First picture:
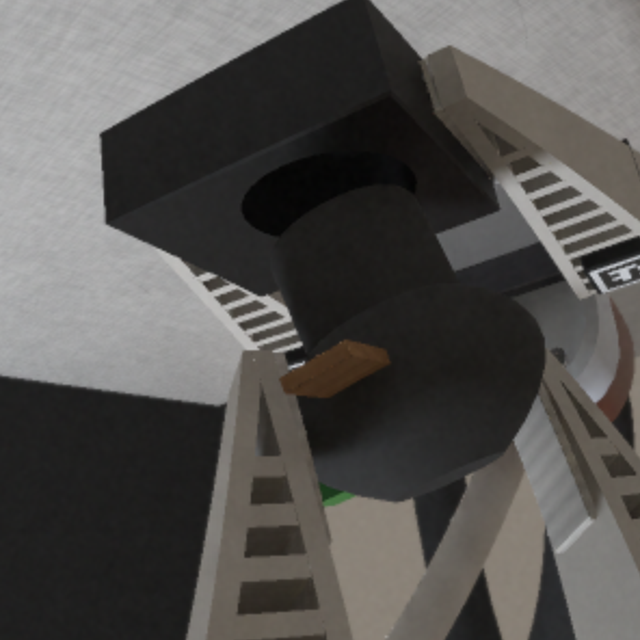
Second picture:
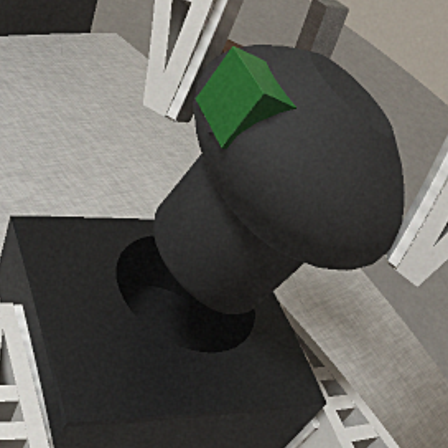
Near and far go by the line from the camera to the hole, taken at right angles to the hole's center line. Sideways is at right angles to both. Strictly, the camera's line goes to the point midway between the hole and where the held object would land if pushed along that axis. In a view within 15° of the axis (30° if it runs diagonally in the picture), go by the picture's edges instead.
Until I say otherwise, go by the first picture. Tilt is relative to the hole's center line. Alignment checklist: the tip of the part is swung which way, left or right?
left
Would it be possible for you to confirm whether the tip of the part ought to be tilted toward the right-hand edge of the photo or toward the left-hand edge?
It ought to be tilted toward the right-hand edge.
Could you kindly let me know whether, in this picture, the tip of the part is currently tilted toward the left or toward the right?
The tip is tilted toward the left.
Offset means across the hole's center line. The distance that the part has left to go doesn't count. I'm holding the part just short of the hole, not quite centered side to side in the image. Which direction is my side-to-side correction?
Leftward.
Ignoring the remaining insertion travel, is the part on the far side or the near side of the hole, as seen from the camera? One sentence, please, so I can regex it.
It is on the near side.
